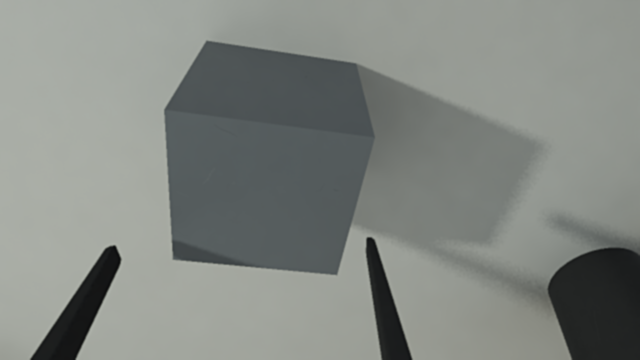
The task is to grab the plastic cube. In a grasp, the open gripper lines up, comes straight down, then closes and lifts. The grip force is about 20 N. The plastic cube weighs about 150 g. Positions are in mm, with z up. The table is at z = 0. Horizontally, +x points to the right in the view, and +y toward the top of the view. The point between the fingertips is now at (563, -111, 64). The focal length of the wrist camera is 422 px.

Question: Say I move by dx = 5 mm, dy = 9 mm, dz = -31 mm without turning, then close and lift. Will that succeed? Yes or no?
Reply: Yes

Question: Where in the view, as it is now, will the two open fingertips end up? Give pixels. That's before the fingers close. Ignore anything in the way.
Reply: (157, 167) and (371, 161)

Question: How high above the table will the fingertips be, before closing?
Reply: 34 mm
